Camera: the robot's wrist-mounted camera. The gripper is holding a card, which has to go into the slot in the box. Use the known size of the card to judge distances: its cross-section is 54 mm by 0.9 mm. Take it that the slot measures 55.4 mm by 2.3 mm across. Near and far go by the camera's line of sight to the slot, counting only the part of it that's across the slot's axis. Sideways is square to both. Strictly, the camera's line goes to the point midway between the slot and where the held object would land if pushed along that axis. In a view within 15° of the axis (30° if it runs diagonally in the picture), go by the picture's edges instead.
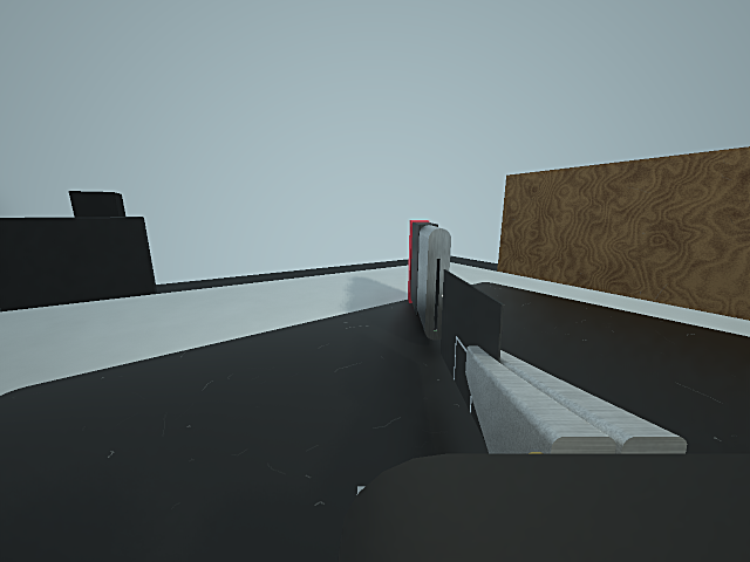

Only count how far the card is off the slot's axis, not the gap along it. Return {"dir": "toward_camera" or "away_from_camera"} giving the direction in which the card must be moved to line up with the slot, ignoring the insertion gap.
{"dir": "away_from_camera"}

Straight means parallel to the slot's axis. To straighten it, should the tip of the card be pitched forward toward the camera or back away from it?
The tip should be pitched forward toward the camera.

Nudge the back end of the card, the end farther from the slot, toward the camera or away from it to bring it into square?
Away from it

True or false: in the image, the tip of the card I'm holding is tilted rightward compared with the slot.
False

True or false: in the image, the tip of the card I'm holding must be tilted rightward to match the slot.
True

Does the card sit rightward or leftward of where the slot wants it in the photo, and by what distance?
Leftward, 2.4 mm
